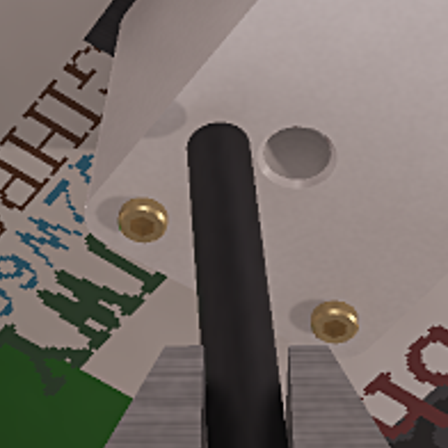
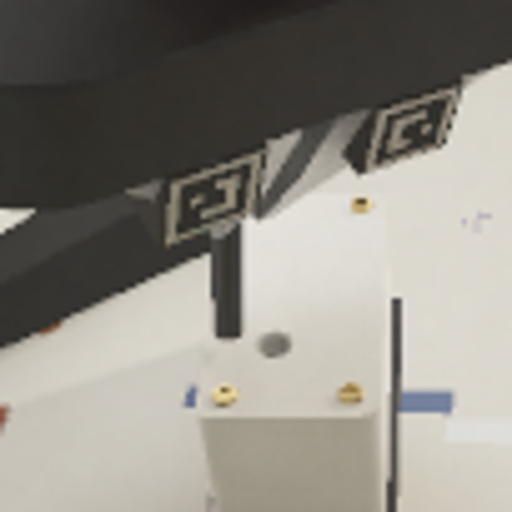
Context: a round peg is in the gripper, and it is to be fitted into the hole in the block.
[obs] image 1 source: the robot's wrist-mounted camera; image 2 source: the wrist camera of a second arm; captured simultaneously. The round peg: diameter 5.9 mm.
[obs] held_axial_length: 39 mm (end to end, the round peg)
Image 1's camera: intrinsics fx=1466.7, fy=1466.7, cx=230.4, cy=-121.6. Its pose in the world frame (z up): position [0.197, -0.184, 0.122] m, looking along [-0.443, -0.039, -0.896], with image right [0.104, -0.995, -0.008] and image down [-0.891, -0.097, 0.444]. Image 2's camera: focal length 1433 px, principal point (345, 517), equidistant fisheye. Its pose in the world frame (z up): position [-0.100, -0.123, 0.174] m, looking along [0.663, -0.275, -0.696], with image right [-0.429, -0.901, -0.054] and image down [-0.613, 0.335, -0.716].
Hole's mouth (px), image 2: (274, 344)

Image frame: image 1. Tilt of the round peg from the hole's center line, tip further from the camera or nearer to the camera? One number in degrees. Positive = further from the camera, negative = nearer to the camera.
-1
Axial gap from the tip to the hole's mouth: 3.1 mm
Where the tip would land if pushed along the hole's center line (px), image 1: (219, 119)
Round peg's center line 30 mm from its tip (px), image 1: (243, 401)
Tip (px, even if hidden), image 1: (217, 140)
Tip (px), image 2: (227, 334)
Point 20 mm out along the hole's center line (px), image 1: (295, 312)
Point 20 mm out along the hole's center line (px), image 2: (264, 264)

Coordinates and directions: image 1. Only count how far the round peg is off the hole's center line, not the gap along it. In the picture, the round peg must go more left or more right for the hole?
More right

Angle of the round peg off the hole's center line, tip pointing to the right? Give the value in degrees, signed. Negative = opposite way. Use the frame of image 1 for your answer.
-7

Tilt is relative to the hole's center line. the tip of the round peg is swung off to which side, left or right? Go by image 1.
left
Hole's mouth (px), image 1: (297, 157)
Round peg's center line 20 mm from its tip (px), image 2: (227, 250)
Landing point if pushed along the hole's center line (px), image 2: (229, 346)

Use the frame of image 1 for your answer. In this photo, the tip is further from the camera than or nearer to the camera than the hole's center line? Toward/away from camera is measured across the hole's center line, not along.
Nearer

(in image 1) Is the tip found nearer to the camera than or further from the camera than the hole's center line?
Nearer

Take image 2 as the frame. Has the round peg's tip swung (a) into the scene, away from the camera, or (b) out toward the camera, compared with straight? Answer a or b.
b

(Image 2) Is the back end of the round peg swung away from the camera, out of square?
Yes
